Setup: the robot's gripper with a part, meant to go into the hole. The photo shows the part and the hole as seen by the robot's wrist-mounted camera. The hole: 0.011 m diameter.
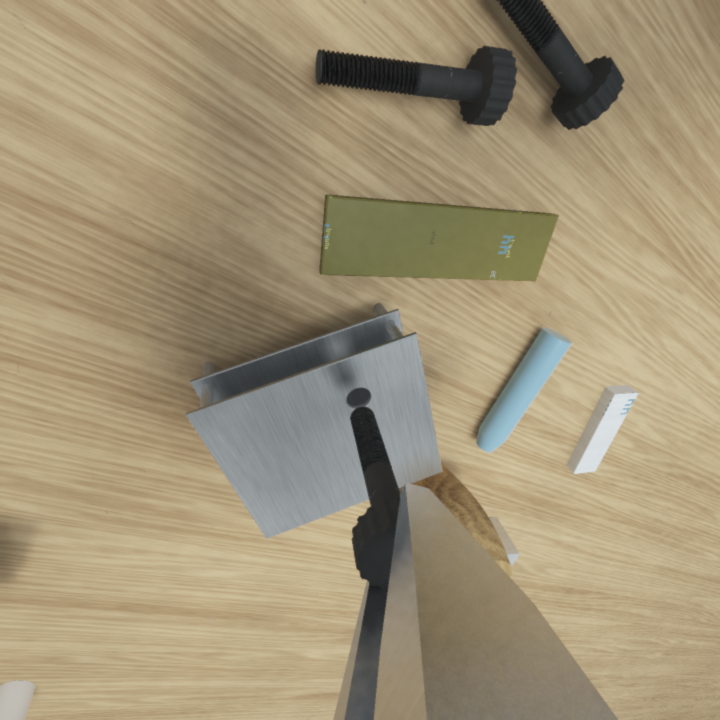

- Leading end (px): (362, 416)
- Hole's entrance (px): (358, 398)
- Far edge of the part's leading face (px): (365, 425)
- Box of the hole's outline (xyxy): [346, 387, 371, 408]
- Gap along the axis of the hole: 12 mm
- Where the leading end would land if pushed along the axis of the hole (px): (354, 398)

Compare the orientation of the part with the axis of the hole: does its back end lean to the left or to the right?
Left

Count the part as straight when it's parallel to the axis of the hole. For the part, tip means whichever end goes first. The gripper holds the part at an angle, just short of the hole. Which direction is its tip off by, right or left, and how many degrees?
Right, 3.6 degrees

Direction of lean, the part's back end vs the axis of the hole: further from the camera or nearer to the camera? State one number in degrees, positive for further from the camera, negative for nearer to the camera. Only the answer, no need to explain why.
-8.4

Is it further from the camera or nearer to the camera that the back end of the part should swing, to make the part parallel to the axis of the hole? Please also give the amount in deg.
Further, 8.4°
